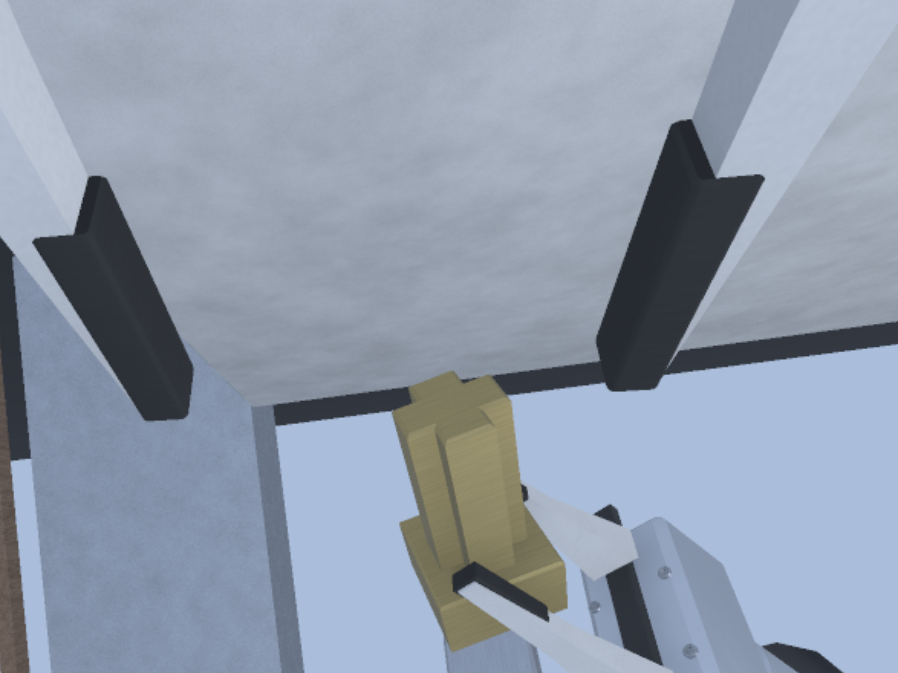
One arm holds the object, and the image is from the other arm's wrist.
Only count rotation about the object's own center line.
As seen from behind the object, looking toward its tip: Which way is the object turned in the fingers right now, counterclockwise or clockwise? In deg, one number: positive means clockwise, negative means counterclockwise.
19
